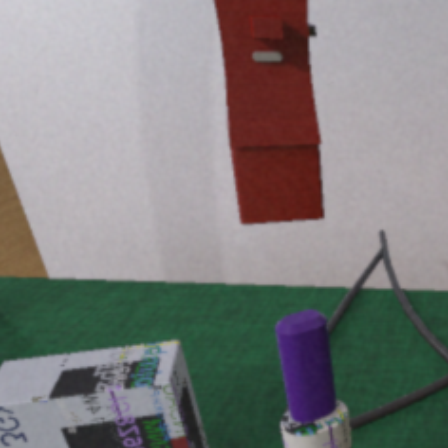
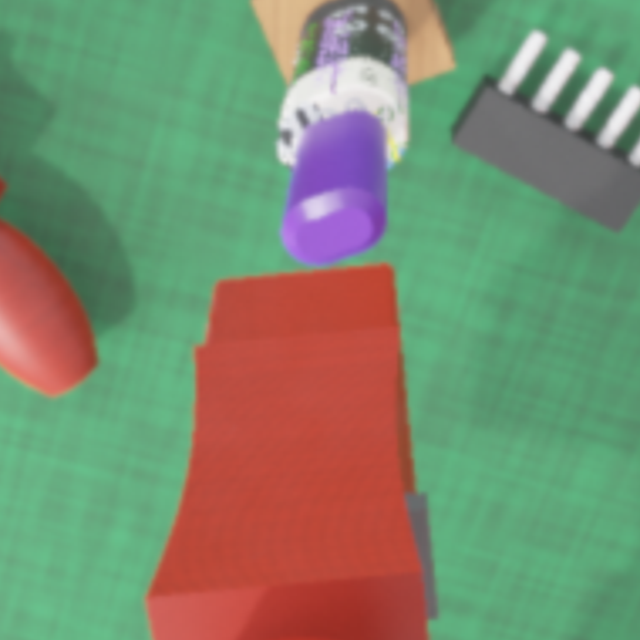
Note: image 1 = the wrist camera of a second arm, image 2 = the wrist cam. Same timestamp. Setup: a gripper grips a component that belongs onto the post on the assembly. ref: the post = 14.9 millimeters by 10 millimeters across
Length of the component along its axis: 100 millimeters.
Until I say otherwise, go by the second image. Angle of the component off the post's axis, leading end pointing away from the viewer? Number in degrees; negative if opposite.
1
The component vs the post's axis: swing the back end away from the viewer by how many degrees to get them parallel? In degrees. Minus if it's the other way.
1
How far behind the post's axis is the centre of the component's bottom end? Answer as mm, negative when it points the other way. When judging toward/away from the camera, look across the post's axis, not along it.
-1.6
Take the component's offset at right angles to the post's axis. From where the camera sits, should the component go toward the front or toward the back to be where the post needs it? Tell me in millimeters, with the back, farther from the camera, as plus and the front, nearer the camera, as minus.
+1.6 mm
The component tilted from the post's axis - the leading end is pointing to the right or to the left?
left
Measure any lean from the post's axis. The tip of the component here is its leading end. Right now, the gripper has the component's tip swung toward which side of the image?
Left
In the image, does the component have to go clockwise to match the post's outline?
No.
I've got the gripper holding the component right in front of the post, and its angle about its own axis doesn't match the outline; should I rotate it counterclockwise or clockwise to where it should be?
Rotate it 16° counterclockwise.
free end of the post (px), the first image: (300, 317)
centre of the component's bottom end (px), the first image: (280, 212)
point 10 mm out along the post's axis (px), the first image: (295, 285)
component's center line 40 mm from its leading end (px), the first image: (263, 41)
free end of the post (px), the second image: (333, 233)
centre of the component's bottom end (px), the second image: (311, 331)
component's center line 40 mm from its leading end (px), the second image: (303, 549)
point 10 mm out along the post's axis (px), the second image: (330, 266)
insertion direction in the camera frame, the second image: [0.02, -0.34, 0.94]
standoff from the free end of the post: 30.1 mm
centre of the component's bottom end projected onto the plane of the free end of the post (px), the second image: (324, 221)
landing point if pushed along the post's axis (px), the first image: (295, 314)
